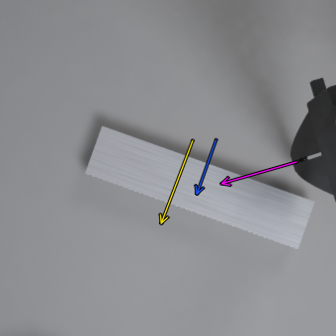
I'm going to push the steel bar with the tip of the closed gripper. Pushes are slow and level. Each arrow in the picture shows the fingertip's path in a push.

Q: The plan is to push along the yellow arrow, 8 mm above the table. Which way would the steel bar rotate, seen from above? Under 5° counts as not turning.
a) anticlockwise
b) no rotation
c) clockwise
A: a
